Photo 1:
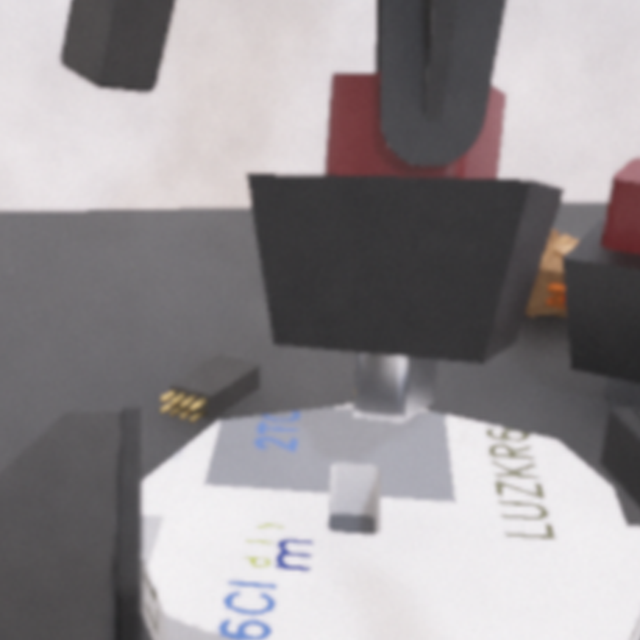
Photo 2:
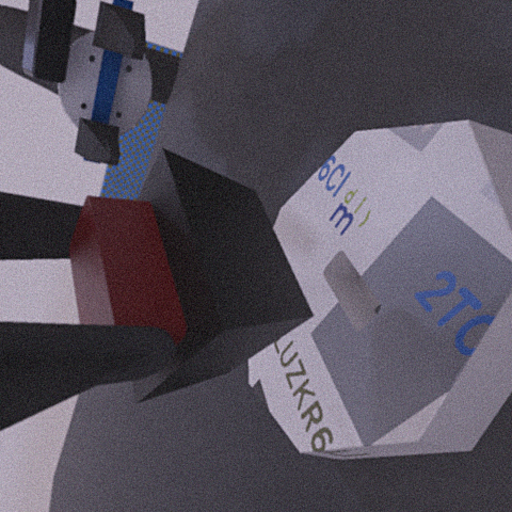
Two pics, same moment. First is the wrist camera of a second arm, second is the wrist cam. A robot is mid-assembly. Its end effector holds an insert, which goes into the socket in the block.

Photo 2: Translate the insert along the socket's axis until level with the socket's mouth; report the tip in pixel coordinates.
(335, 301)

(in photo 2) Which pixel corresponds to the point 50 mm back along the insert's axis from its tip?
(142, 284)

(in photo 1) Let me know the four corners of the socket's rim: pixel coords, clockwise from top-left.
(331, 462), (380, 465), (380, 536), (326, 532)

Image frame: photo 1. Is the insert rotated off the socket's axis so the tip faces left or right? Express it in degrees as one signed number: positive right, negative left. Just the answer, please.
0.0

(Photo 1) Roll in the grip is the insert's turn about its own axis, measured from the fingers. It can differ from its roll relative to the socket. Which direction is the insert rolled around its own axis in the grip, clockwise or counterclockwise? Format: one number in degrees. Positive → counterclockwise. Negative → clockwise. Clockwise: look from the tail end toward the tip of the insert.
-15.6

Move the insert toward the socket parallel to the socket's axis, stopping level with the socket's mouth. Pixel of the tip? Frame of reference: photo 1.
(385, 500)

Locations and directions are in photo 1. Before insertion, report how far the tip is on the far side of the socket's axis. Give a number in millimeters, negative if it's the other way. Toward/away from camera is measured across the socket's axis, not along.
0

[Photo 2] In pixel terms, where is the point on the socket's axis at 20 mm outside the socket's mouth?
(295, 275)

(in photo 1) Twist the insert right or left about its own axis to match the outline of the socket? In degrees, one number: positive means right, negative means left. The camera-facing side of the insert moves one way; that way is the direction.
15.6

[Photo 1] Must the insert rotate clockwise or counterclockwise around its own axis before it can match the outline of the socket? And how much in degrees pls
Counterclockwise, 15.6°

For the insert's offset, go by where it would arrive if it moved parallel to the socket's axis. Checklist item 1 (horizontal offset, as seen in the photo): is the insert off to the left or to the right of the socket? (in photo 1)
Right

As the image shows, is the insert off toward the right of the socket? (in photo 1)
Yes

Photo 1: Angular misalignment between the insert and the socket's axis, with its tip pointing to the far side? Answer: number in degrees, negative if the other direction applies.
-16.5

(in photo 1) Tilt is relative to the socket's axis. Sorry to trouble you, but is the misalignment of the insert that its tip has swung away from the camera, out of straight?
No

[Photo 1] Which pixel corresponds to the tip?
(394, 408)

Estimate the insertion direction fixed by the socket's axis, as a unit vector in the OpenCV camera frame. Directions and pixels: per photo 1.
[0.03, 0.87, 0.50]

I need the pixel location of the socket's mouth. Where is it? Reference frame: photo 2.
(348, 288)

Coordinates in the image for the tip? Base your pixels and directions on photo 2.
(275, 287)

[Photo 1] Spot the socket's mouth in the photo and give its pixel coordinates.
(354, 497)

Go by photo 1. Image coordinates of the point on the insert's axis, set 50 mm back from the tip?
(415, 171)

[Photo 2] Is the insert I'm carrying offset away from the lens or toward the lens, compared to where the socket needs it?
It's offset away from the lens.

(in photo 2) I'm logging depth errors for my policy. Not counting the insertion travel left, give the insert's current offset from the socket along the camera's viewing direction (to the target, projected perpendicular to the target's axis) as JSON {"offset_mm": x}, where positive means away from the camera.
{"offset_mm": 4}

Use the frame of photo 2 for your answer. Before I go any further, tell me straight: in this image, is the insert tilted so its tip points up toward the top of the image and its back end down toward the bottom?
Yes
